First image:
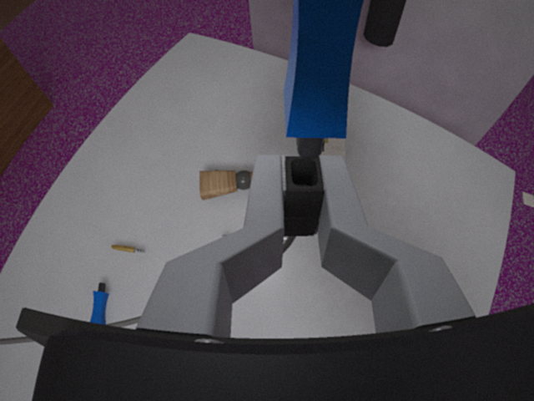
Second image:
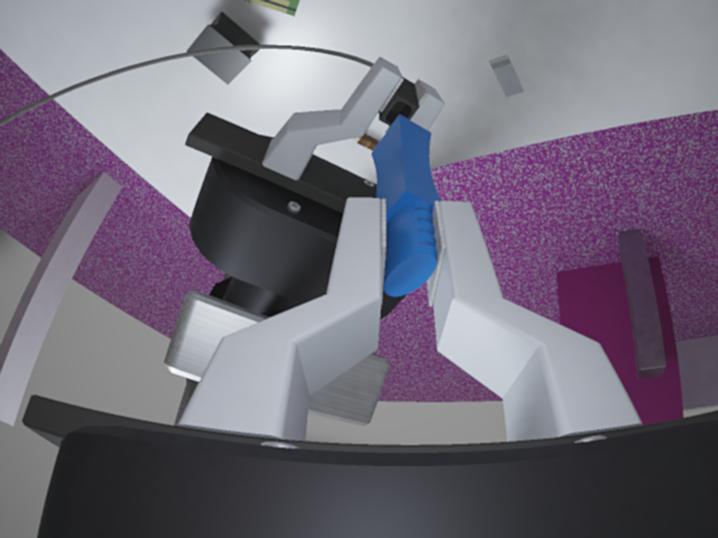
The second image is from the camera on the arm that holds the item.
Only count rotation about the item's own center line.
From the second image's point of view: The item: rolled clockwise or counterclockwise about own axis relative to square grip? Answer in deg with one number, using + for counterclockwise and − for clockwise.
-30
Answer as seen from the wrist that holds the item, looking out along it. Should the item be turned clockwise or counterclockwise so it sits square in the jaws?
Counterclockwise
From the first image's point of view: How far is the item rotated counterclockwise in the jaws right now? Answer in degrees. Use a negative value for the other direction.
-30
